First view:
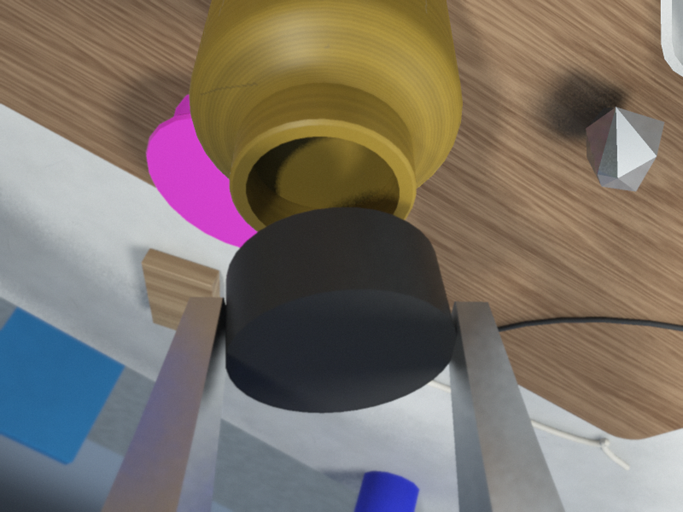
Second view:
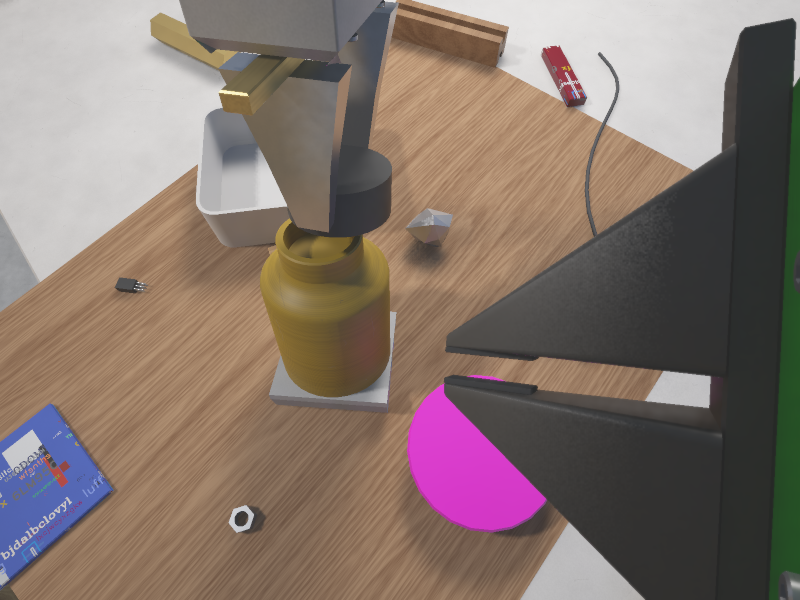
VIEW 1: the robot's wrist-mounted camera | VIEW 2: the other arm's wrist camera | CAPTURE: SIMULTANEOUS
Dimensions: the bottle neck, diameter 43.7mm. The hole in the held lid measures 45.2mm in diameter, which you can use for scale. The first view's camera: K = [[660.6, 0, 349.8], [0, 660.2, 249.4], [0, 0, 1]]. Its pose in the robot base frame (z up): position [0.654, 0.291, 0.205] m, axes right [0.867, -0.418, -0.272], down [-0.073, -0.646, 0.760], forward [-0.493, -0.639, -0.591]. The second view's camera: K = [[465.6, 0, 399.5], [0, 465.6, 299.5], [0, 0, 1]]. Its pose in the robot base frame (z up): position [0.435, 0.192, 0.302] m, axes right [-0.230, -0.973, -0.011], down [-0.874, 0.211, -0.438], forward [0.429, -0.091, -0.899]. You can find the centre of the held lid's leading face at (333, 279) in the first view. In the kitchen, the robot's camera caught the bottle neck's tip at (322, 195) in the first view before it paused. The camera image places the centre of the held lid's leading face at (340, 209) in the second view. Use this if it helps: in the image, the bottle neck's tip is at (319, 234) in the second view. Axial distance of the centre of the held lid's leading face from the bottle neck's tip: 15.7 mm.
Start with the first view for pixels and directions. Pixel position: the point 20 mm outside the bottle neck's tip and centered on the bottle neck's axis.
(319, 262)

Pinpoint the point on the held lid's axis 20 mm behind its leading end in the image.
(342, 353)

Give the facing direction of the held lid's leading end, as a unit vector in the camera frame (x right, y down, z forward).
[-0.11, -0.76, 0.64]

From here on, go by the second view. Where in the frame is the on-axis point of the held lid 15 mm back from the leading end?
(338, 180)

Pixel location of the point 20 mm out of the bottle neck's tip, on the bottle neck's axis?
(313, 201)

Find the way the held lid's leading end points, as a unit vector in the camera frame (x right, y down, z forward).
[-0.03, 0.74, 0.67]

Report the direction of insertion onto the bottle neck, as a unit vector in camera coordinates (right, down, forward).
[-0.01, 0.66, 0.75]

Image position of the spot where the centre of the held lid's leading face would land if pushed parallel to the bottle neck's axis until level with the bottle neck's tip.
(342, 234)

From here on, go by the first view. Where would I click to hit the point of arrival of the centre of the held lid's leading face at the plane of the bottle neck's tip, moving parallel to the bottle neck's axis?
(334, 229)

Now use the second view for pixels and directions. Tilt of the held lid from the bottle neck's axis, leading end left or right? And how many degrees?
left, 2°

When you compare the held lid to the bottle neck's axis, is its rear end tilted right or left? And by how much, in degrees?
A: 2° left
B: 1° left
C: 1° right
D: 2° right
D

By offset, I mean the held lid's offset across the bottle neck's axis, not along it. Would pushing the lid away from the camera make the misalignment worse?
No

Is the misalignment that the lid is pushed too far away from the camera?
No

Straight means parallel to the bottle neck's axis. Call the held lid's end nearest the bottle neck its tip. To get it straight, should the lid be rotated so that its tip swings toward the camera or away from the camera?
Away from the camera

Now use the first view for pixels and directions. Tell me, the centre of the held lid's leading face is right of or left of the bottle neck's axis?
right

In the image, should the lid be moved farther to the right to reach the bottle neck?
No
